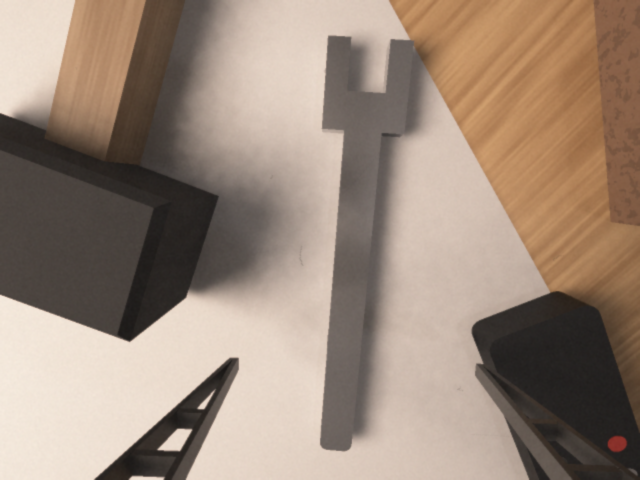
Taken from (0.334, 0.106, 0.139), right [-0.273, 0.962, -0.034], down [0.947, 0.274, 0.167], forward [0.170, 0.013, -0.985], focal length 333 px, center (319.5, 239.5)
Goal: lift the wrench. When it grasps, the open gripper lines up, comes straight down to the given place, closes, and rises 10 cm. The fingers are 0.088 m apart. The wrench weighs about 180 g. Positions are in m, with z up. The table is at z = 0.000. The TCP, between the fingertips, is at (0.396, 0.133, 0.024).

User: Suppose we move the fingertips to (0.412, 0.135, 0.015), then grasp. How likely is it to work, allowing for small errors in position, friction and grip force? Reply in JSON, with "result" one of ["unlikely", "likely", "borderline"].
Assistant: {"result": "unlikely"}
